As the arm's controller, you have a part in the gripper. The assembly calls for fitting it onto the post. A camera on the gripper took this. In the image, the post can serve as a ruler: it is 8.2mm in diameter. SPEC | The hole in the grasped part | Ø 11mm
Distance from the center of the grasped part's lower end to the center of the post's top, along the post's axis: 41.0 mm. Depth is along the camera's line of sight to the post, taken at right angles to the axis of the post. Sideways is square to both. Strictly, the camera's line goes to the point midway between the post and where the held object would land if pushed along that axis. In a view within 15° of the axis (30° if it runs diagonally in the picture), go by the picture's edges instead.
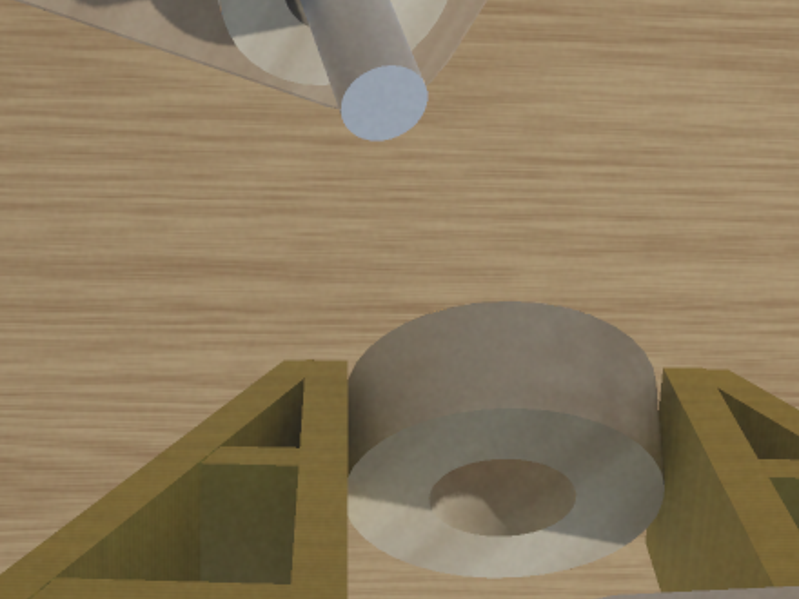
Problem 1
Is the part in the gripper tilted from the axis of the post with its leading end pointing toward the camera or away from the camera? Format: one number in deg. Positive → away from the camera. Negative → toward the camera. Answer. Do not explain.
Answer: -7
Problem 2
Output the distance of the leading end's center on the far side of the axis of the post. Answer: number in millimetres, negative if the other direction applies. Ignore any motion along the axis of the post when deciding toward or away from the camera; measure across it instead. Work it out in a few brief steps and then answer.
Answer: Leading end at (499, 393), post at (384, 103)
Gap along the axis ≈ 41.0 mm
Pushed straight on, it lands at (384, 95)
Its miss has a component of 7.9 px toward the camera
Scale that way ≈ 8.75 px/mm
Offset = 7.9 / 8.75 = 0.9 mm
So: -0.9
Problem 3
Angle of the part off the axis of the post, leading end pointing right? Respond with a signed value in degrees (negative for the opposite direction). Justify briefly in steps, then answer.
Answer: Leading end at (499, 393)
10 mm back along its center line: (502, 501)
If it were straight, that would be at (533, 483)
The difference has a component of 36.3 px left
At about 13.47 px/mm, that's 36.3 / 13.47 = 2.7 mm
Its rear end leans asin(2.7 / 10) = 16° that way, so its leading end points right
So: 16
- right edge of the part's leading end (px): (654, 369)
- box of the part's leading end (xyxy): [347, 298, 655, 475]
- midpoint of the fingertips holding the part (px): (498, 452)
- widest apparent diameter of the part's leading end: 309 px
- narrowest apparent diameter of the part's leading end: 177 px
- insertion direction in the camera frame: [-0.16, -0.72, 0.67]
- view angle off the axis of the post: 37 deg
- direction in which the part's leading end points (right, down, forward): [0.06, -0.86, 0.51]
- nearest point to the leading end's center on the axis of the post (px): (498, 401)
